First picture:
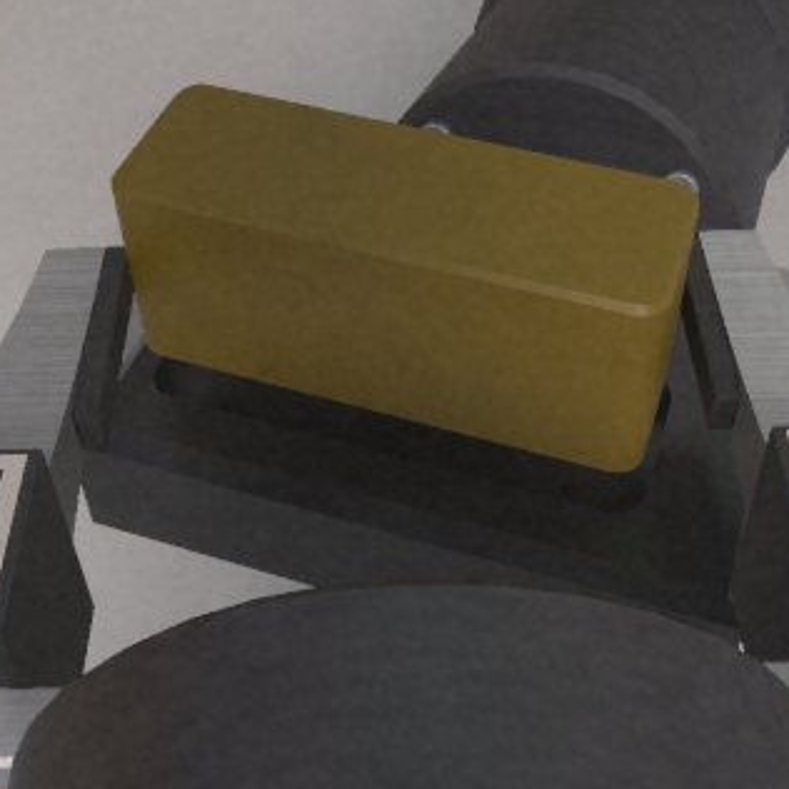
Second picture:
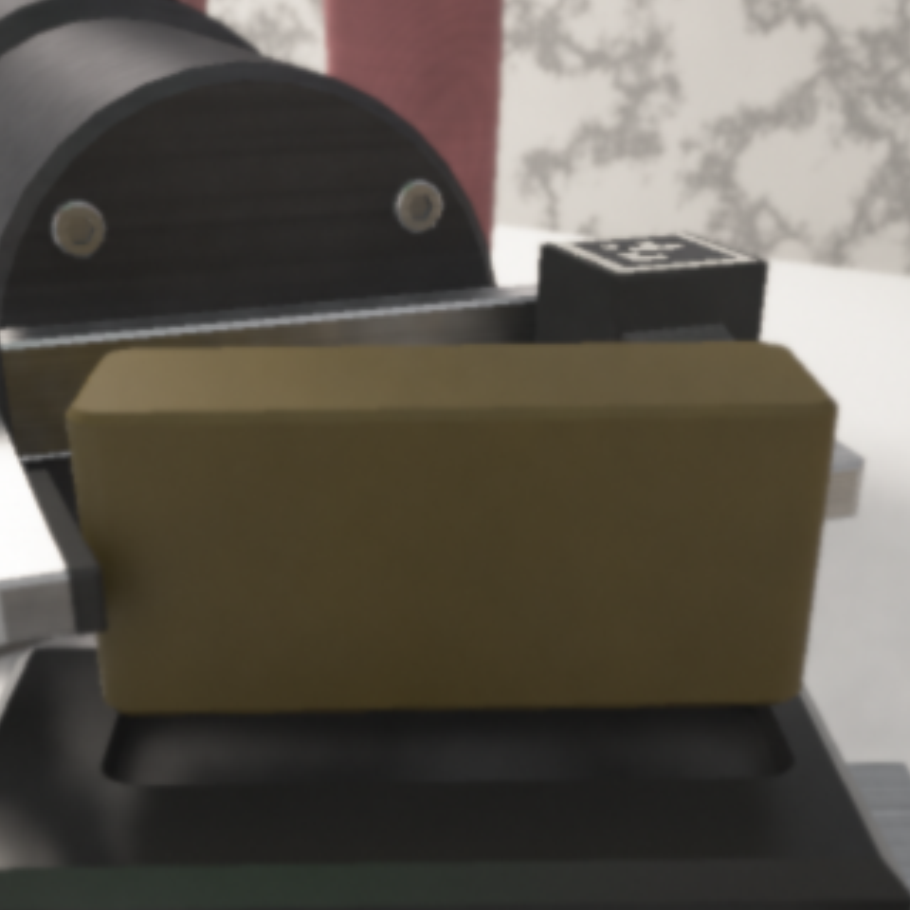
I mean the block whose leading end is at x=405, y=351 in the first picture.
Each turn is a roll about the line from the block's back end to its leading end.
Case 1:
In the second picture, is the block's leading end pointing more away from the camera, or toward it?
away
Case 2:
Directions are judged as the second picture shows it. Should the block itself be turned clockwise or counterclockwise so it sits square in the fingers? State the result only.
counterclockwise
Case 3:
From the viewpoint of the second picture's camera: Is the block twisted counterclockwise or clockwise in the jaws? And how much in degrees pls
clockwise, 20 degrees
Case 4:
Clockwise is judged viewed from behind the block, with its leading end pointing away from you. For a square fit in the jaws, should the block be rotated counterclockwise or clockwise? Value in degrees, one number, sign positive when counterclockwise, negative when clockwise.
+20
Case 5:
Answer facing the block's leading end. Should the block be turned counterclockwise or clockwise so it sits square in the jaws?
clockwise
